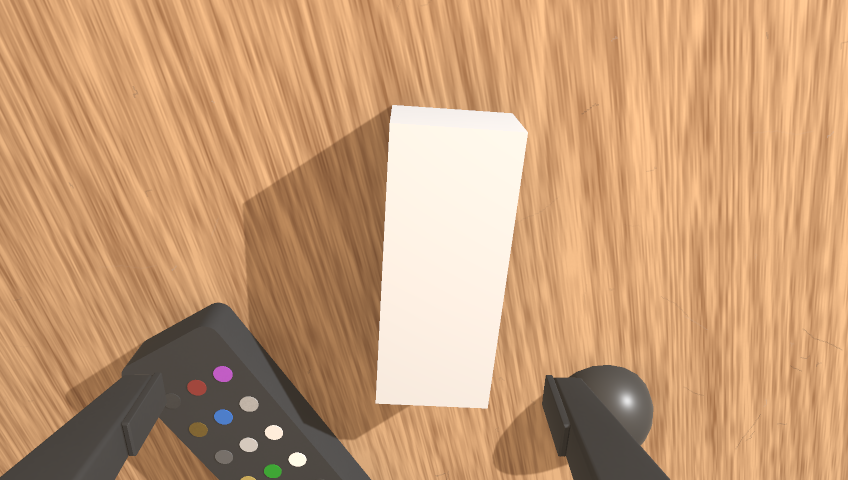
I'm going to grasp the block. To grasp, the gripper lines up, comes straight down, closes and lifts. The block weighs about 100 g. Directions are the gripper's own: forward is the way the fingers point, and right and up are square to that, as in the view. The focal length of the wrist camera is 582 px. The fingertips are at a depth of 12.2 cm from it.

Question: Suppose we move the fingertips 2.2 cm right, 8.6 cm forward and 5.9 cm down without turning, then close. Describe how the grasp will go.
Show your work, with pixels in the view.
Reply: Open fingertips: (333, 370) and (537, 372)
Their height above the table: 1.0 cm
Way in: clear.
The fingers overlap it by 1.8 cm from their tips.
Width at the pads: 3.9 cm
Once gripped, the pads press on it head-on.
Weight: about 100 g
Center of mass: (441, 262), 4.9 cm horizontally from the middle of where it's gripped
The pads can hold that.
Answer: It's held firmly, and lifts cleanly.

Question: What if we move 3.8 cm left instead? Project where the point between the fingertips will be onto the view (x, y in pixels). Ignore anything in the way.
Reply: (170, 387)
